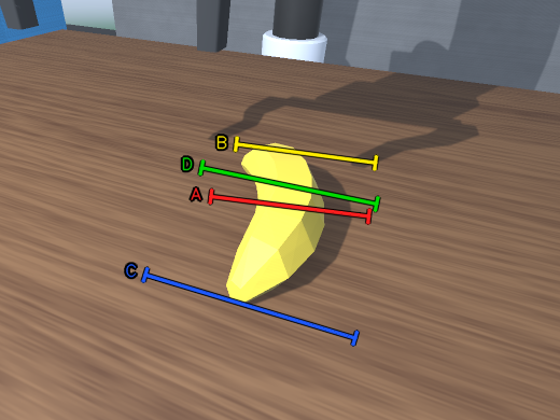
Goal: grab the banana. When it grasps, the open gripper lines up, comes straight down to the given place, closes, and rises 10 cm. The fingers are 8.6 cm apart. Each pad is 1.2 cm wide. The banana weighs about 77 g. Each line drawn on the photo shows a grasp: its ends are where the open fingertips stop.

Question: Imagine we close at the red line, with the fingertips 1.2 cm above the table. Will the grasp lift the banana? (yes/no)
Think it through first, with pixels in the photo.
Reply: Open fingertips: (210, 196) and (368, 216)
Way in: clear.
The fingers overlap it by 1.9 cm from their tips.
Width at the pads: 3.5 cm
Once gripped, the pads press on it about 5° from head-on.
Weight: about 77 g
Center of mass: (280, 201), 0.6 cm horizontally from the middle of where it's gripped
The pads can hold that.
Answer: yes
